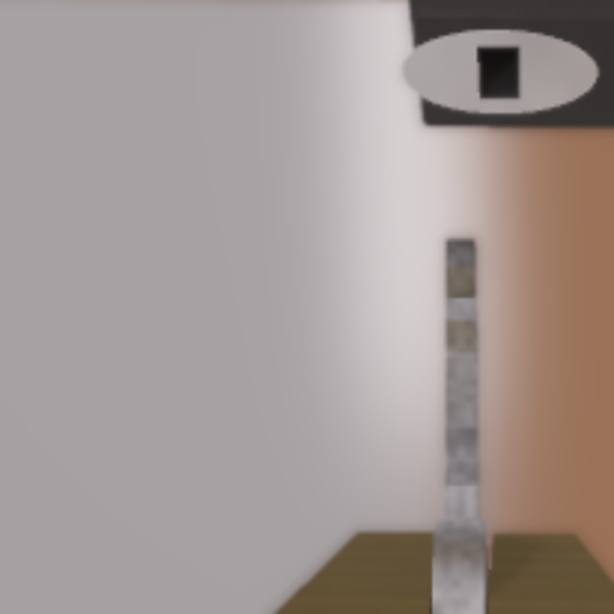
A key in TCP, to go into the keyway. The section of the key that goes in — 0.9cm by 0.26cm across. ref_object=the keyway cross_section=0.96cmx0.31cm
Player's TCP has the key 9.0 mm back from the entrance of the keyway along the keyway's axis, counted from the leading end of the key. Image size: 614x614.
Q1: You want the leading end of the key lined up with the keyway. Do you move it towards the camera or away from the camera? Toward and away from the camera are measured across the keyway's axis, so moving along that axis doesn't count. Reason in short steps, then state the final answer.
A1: Tip at (461, 242), keyway at (498, 73)
Gap along the axis ≈ 9.0 mm
Pushed straight in, it lands at (463, 139)
Its miss has a component of 66.4 px away from the camera
Scale that way ≈ 5.16 px/mm
Offset = 66.4 / 5.16 = 12.9 mm
Answer: towards

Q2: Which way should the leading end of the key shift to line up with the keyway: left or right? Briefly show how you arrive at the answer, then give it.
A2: Tip at (461, 242), keyway at (498, 73)
Gap along the axis ≈ 9.0 mm
Pushed straight in, it lands at (463, 139)
Its miss has a component of 34.6 px left
Scale that way ≈ 12.69 px/mm
Offset = 34.6 / 12.69 = 2.7 mm
Answer: right

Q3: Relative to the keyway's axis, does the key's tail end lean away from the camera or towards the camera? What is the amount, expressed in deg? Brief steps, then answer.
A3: Tip at (461, 242)
20 mm back along its center line: (462, 494)
If it were straight, that would be at (456, 491)
The difference has a component of 3.0 px away from the camera
At about 3.05 px/mm, that's 3.0 / 3.05 = 1.0 mm
Its tail end leans asin(1.0 / 20) = 3° that way, so its tip points towards the camera
Answer: 3 degrees away

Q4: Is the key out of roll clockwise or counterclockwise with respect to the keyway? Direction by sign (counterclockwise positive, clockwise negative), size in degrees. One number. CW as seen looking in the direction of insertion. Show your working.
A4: Across its tip, its midline runs from (445, 242) to (477, 242)
Matched to the keyway, that would run from (445, 242) to (477, 242)
So it's rolled about 0°
Answer: 0

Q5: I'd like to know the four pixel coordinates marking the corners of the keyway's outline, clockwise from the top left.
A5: (476, 45), (519, 45), (519, 99), (479, 98)

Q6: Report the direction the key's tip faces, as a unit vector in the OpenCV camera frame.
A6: [-0.01, -0.93, 0.38]

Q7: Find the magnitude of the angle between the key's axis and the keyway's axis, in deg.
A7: 3
